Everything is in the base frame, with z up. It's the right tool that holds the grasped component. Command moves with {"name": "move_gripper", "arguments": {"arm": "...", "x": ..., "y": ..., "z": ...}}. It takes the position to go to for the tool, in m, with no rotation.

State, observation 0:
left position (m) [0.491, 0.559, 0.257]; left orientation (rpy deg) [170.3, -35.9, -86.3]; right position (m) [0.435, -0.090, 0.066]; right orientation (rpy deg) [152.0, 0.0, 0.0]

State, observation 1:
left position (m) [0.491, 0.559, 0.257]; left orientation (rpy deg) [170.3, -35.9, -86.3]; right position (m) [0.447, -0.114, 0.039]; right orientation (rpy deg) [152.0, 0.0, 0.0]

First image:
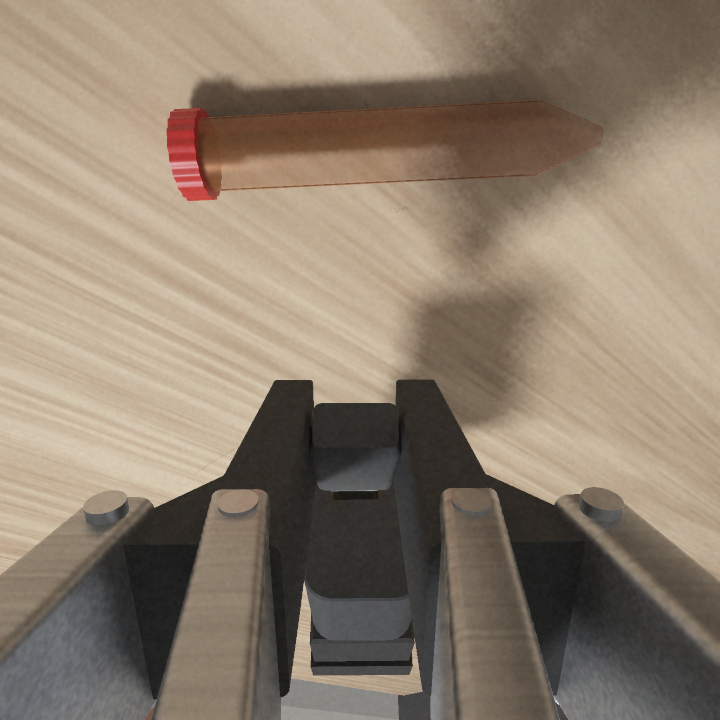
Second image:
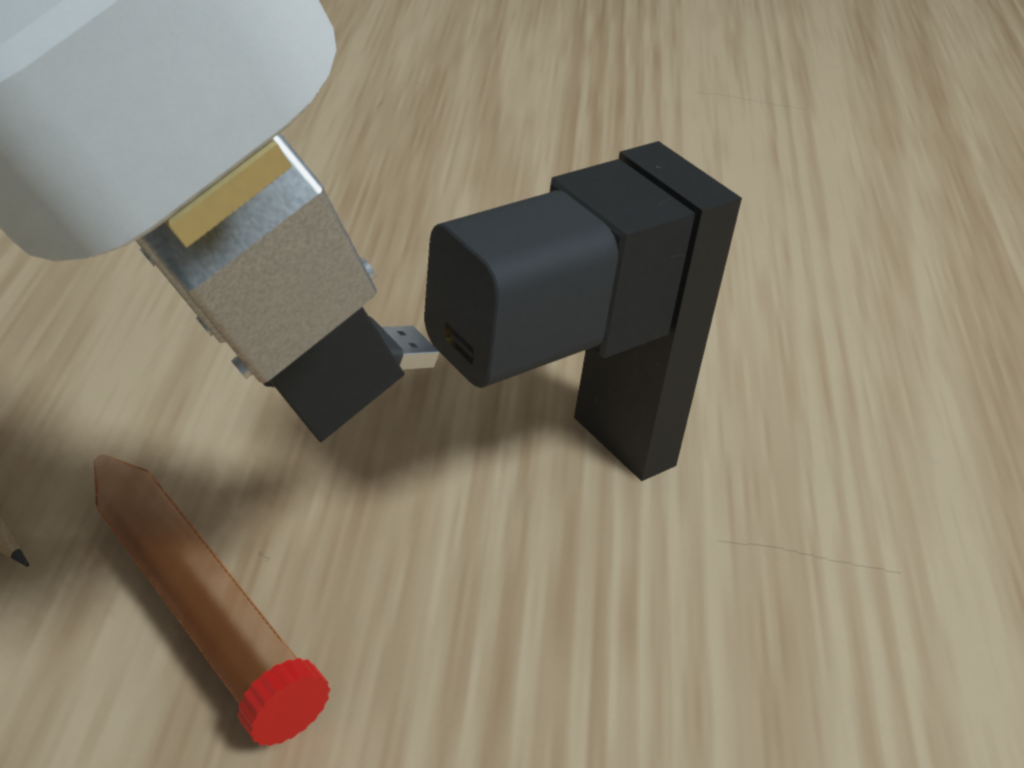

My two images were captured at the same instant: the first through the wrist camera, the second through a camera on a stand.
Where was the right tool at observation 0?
[0.435, -0.090, 0.066]
